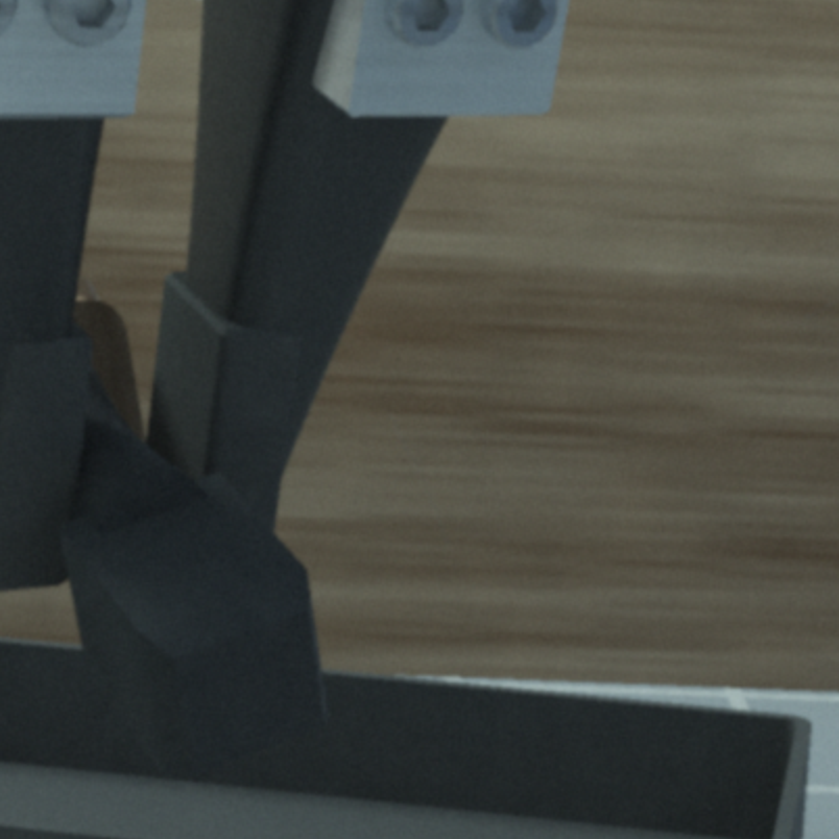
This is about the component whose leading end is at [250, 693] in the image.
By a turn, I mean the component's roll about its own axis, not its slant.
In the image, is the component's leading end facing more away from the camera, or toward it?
Toward

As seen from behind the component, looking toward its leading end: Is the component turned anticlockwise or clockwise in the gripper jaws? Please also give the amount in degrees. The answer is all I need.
Clockwise, 15°

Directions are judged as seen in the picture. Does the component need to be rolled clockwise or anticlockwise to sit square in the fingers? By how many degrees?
Clockwise, 15°

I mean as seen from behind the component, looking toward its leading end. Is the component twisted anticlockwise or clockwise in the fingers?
Clockwise
